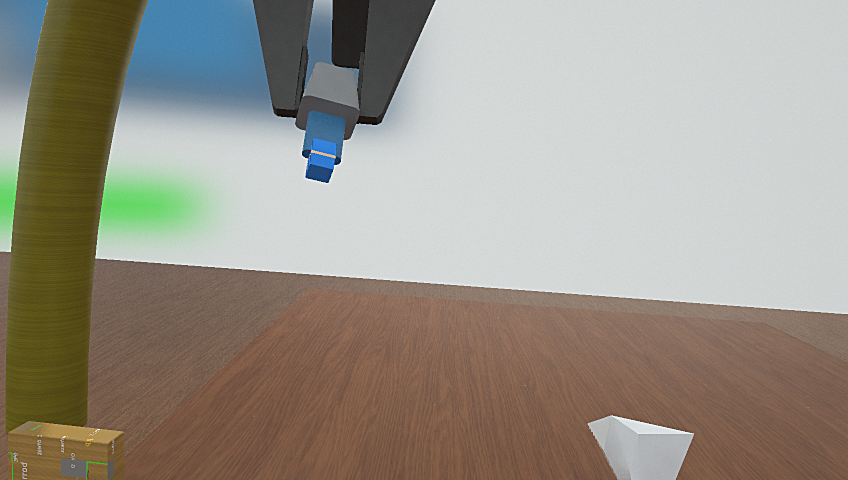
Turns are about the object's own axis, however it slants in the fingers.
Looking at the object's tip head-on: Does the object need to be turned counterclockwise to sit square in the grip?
yes
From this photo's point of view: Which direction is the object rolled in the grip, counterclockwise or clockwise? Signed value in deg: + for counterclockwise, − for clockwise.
-14
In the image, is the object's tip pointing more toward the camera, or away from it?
toward
